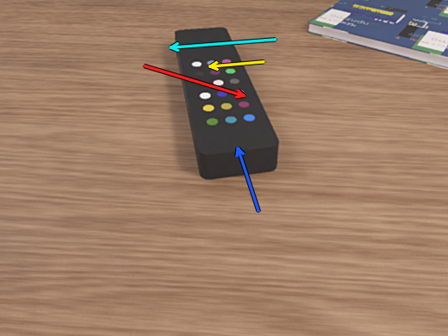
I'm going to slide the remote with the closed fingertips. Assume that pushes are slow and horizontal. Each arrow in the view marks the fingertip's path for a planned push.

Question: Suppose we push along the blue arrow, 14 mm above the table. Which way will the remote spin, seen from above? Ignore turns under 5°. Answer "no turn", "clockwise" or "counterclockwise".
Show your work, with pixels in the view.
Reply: The push goes from [258, 210] to [237, 148].
In the view, it goes mostly up.
The center of mass is at [216, 86]. Projected to the push's height, it's at [215, 81].
The push's line passes through the center of mass.
Pushing up, through the center of mass, slides it with almost no turn.
Answer: no turn
